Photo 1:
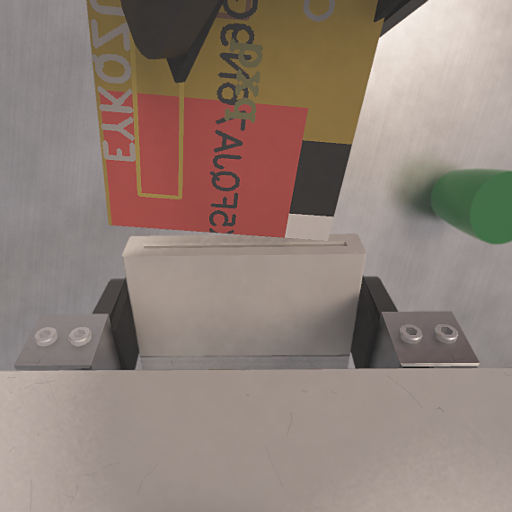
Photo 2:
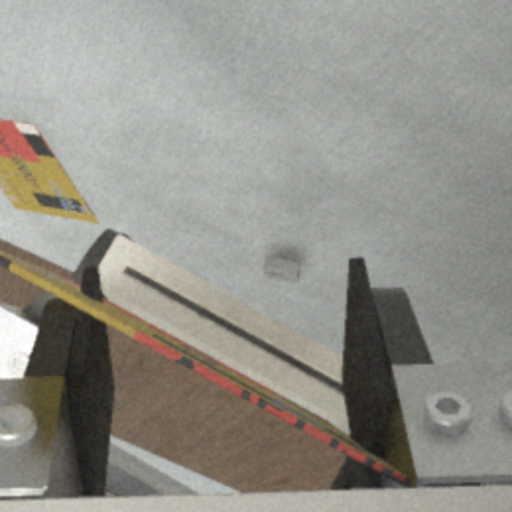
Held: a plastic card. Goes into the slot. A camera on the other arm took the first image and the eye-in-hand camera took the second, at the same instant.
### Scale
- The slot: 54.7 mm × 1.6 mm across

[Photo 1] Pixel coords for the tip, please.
(219, 232)
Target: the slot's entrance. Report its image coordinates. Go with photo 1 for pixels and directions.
(243, 244)
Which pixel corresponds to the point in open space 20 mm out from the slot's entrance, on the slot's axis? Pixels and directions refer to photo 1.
(242, 174)
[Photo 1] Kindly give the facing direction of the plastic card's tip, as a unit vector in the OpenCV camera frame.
[-0.09, 0.80, 0.60]
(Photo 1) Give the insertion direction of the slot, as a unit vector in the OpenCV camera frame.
[0.02, 0.85, 0.53]
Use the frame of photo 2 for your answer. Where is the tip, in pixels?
(195, 350)
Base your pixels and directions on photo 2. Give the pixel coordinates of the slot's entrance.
(243, 333)
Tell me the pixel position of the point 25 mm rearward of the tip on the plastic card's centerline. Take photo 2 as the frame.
(195, 353)
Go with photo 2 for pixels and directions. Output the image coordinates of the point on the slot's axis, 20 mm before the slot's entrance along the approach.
(243, 319)
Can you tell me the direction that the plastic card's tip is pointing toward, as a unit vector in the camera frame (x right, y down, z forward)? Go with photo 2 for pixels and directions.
[0.00, 0.06, 1.00]
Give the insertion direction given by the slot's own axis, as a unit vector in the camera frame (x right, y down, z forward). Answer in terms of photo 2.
[0.04, 0.19, 0.98]
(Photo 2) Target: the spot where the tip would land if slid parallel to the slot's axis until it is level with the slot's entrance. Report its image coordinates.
(197, 355)
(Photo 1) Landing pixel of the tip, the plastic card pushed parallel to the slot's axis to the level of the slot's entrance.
(220, 260)
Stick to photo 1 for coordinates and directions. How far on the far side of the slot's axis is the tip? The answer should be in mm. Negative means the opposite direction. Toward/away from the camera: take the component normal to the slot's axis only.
-8.0
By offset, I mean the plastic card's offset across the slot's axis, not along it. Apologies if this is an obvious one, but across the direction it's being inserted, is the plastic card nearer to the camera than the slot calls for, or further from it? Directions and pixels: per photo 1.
nearer
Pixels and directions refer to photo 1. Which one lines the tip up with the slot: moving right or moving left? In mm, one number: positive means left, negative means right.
-6.1
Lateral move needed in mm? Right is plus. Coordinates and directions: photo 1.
6.1 mm
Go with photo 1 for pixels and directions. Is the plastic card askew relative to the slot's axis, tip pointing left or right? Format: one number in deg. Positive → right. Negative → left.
-5.9
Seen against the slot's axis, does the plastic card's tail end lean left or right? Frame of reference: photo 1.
right
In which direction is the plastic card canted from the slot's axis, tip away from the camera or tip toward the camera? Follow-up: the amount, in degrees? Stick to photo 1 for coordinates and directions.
away, 5.3°
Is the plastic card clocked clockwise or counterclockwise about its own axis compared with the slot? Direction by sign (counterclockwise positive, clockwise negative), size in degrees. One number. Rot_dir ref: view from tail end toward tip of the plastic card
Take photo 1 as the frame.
0.7
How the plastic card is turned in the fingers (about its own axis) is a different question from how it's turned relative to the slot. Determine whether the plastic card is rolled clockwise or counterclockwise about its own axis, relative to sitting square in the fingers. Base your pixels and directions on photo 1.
clockwise
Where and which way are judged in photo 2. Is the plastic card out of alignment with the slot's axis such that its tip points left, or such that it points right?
left
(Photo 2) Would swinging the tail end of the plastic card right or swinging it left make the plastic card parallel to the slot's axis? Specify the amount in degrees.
left, 2.7°
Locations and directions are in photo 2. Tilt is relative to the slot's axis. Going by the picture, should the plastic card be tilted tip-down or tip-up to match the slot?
tip-down
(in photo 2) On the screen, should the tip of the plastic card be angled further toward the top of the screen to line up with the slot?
No
